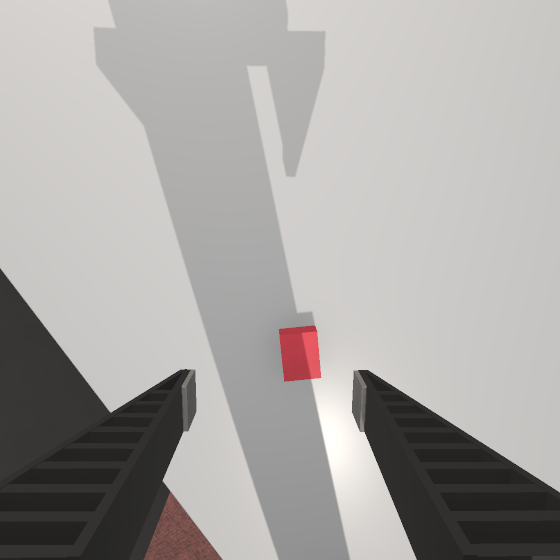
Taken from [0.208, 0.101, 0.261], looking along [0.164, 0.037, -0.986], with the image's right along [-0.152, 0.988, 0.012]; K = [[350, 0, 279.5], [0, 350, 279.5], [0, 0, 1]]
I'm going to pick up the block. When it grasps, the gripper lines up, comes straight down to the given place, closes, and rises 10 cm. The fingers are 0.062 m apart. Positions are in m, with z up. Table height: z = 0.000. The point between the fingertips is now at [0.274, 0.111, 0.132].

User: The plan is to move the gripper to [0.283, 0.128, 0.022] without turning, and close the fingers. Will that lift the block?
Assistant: No.
